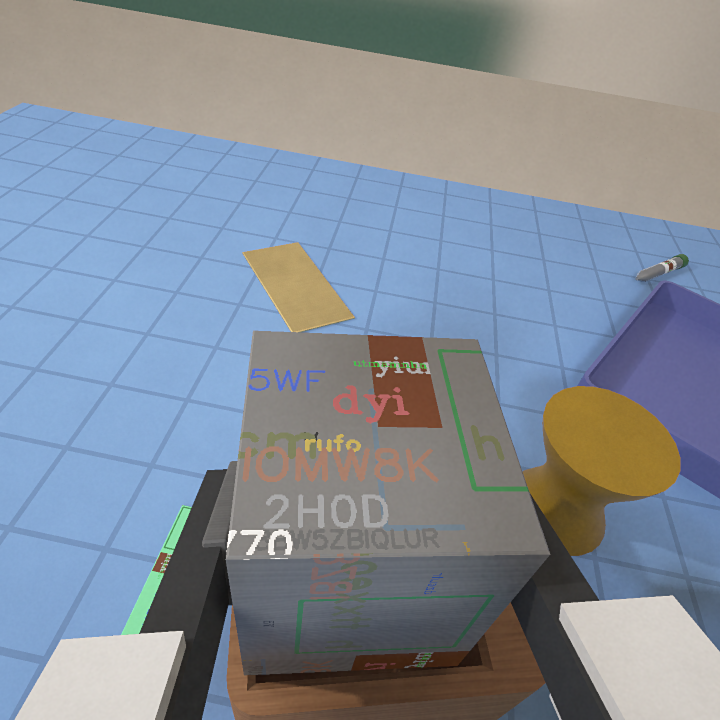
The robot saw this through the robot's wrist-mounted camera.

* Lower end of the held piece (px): [347, 565]
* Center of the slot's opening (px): [362, 558]
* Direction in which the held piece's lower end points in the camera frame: [-0.11, 0.71, 0.70]

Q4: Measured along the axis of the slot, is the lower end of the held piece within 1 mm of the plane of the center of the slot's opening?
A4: Yes
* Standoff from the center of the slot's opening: 0 mm
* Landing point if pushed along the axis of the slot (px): [347, 565]

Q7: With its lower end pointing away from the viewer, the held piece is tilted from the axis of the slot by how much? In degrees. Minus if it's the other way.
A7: 0.0

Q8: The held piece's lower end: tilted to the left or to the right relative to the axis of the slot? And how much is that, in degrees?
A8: 0.0°

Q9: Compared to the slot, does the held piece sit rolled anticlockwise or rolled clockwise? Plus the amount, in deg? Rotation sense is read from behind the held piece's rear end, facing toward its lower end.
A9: Clockwise, 1.7°

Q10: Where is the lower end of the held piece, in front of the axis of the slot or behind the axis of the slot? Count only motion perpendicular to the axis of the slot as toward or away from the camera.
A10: In front
